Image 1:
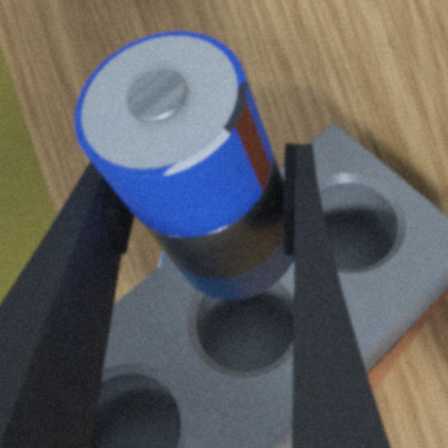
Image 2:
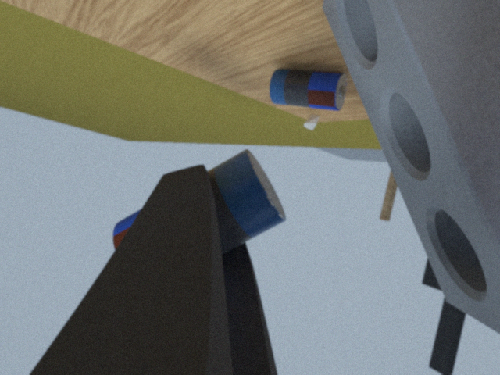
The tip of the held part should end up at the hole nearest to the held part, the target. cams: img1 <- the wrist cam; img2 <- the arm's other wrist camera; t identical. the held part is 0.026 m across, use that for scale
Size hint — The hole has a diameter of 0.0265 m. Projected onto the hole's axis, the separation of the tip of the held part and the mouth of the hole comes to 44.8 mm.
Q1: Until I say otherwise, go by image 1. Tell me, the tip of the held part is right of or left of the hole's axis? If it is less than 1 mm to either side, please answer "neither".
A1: Right
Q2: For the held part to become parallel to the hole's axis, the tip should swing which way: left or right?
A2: Left
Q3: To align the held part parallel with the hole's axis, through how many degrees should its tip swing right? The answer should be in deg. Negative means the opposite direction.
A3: -9
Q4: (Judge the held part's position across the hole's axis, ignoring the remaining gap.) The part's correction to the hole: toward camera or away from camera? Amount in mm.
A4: Toward camera, 1.0 mm.
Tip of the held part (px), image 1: (237, 239)
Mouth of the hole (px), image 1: (246, 316)
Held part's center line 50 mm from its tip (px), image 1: (158, 98)
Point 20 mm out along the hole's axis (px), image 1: (240, 288)
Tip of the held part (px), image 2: (267, 184)
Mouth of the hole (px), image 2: (403, 135)
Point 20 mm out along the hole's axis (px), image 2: (342, 159)
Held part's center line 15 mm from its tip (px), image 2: (226, 206)
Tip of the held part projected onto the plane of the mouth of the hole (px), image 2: (400, 130)
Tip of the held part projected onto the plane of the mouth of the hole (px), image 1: (251, 311)
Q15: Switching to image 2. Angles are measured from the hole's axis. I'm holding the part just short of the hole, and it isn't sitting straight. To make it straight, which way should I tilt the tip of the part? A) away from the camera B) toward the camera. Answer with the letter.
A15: A
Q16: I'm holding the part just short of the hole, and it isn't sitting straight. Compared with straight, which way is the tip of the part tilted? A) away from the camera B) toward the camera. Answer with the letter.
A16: B
